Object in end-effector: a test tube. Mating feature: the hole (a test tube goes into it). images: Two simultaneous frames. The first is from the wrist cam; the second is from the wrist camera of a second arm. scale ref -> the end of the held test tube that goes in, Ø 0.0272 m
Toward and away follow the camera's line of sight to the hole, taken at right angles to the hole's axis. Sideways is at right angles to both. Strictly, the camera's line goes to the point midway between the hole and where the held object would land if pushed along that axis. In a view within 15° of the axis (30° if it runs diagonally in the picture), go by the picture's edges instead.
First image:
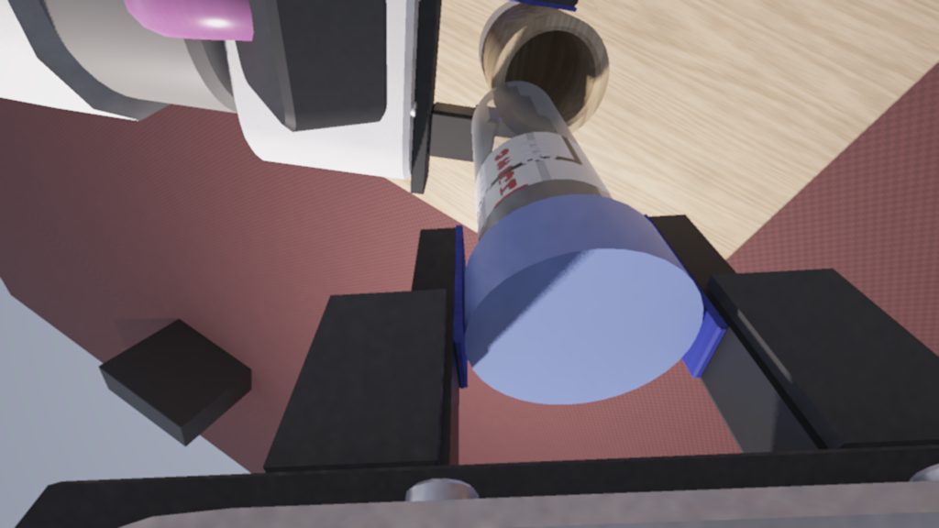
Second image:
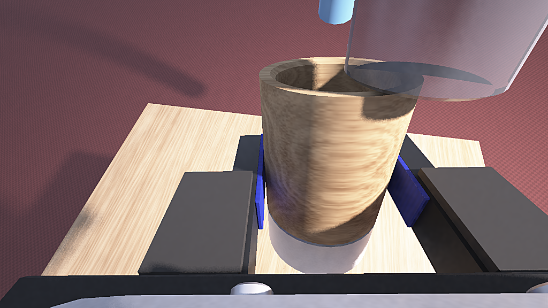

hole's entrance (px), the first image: [550, 84]
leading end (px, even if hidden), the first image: [513, 125]
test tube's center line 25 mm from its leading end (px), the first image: [523, 156]
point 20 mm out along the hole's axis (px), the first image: [567, 104]
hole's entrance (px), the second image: [335, 71]
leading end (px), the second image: [414, 76]
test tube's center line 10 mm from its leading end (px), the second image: [435, 17]
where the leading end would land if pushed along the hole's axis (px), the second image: [413, 80]
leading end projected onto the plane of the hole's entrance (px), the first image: [513, 124]

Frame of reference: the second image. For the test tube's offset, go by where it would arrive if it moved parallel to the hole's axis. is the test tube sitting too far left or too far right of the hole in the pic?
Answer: too far right

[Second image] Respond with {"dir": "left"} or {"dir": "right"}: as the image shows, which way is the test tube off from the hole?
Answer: {"dir": "right"}

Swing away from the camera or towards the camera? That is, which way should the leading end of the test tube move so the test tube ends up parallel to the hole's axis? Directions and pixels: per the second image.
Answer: towards

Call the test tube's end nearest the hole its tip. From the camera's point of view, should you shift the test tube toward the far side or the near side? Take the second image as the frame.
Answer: The far side
